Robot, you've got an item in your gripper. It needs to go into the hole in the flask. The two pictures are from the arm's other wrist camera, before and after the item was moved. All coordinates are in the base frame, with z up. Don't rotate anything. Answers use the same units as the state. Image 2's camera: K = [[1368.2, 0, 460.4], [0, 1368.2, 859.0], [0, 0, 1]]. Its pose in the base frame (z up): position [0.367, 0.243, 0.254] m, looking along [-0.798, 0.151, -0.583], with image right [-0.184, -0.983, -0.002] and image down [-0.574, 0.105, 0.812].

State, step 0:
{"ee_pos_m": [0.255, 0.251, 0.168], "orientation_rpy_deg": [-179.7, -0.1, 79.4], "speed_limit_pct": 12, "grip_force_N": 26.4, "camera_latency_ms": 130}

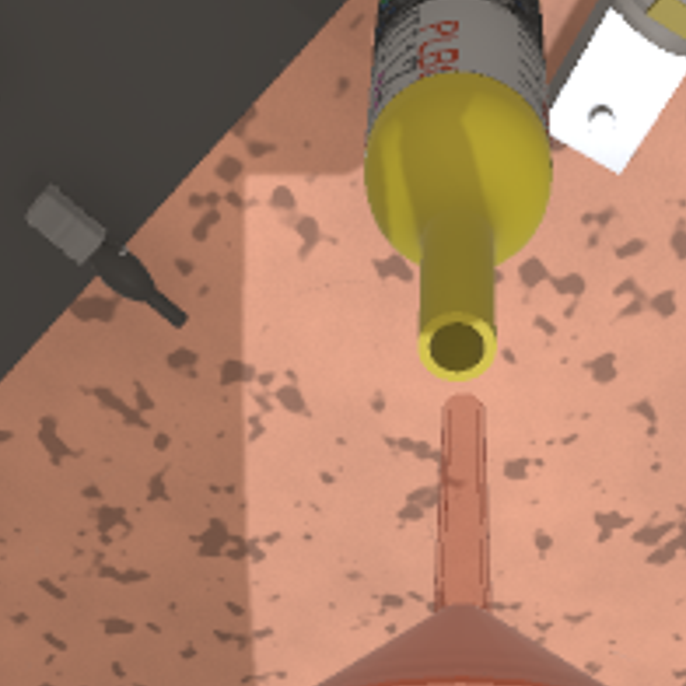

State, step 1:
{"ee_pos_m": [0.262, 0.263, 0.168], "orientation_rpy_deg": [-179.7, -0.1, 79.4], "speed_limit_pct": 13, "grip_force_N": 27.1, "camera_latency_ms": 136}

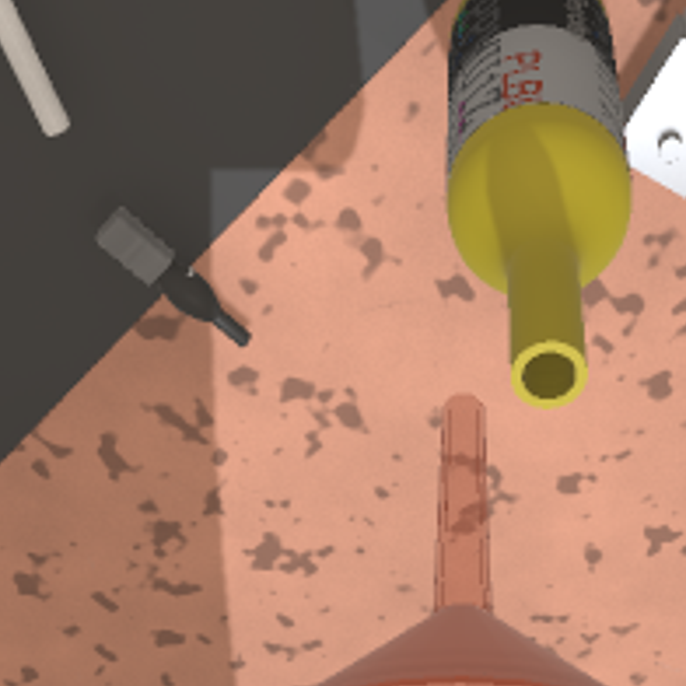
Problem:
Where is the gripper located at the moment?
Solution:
[0.262, 0.263, 0.168]
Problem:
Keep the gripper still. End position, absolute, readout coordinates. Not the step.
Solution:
[0.262, 0.263, 0.168]
